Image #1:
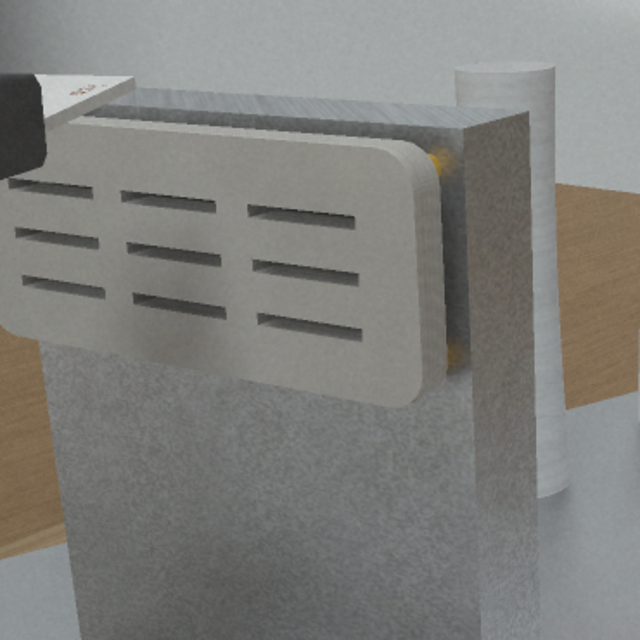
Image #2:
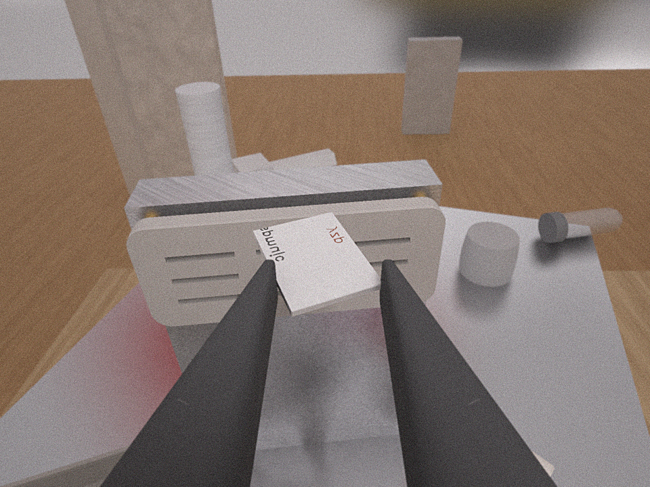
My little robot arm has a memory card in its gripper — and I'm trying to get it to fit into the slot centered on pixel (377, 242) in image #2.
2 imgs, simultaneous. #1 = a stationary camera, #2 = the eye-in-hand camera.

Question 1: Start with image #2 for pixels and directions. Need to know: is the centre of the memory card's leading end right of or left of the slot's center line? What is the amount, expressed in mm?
left, 25.1 mm
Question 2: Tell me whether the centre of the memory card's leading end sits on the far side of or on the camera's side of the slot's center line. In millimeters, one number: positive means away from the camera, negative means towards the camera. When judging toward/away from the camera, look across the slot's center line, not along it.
-29.5
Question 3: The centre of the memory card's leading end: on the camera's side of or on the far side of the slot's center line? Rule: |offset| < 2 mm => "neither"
camera's side
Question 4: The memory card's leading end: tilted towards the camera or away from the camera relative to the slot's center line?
towards
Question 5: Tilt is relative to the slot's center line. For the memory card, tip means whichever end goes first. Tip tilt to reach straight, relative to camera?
8° away from the camera.
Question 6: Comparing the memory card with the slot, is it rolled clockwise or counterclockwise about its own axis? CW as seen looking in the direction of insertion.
clockwise
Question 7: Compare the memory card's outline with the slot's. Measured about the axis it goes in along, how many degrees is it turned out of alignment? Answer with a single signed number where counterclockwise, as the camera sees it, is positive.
-2 degrees
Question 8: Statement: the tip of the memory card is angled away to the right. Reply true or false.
false
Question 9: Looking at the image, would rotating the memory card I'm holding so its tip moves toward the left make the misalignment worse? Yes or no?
Yes
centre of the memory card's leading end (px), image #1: (71, 81)
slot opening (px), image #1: (300, 216)
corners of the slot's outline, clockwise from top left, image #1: (247, 204), (354, 216), (355, 230), (248, 217)
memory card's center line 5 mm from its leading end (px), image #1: (56, 87)
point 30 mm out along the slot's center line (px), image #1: (180, 253)
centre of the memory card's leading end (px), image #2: (293, 223)
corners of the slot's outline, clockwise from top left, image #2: (344, 242), (410, 237), (409, 242), (344, 248)
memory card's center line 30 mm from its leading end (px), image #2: (335, 294)
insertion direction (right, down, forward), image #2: [-0.10, -0.58, 0.81]
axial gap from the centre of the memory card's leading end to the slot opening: 21.5 mm
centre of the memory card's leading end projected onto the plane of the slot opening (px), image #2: (291, 188)
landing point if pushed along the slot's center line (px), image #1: (162, 66)
